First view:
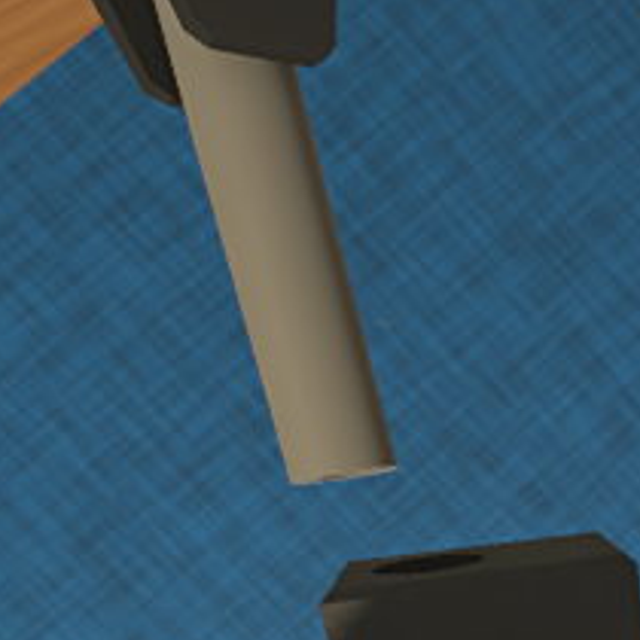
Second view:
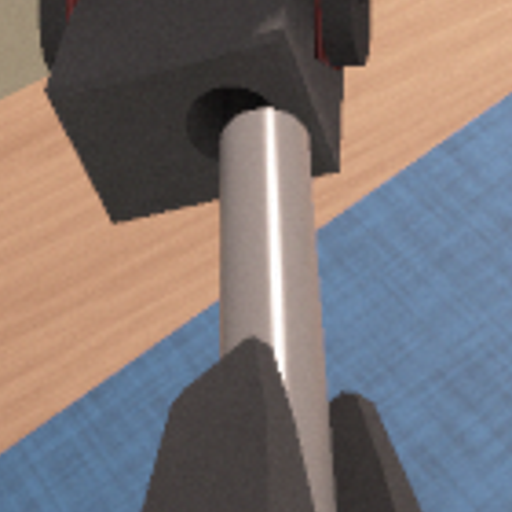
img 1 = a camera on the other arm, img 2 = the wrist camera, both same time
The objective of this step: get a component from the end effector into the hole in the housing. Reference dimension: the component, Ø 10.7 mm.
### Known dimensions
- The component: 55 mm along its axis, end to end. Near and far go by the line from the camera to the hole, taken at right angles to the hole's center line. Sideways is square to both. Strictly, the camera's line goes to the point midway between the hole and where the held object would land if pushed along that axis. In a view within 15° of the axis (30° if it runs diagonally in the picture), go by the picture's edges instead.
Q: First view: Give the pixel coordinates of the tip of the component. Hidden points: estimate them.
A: [346, 475]

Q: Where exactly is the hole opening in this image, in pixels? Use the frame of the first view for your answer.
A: [429, 563]

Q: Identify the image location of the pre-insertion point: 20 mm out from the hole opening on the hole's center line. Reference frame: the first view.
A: [393, 378]

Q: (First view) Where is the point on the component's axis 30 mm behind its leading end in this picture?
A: [262, 164]

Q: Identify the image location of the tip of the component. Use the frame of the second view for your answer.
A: [264, 143]

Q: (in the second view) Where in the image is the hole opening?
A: [233, 126]

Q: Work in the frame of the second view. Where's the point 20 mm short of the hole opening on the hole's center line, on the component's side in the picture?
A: [217, 226]

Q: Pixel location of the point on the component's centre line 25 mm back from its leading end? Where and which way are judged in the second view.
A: [270, 300]

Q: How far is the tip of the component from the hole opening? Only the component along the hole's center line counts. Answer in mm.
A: 10.7 mm

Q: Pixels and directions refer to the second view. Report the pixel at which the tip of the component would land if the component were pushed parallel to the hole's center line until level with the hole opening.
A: [270, 92]

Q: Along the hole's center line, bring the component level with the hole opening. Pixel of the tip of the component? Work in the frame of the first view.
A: [367, 576]

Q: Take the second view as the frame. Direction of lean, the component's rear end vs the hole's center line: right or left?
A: Right

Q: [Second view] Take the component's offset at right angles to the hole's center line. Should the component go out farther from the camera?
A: Yes

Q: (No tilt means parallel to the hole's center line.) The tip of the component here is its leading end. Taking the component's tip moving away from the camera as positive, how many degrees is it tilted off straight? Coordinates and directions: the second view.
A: -4°

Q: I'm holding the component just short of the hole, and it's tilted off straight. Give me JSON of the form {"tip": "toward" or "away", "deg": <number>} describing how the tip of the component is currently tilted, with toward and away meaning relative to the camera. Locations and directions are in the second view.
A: {"tip": "toward", "deg": 4}

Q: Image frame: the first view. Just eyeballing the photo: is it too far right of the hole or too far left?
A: It's too far left.

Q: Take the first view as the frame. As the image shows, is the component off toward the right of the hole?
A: No
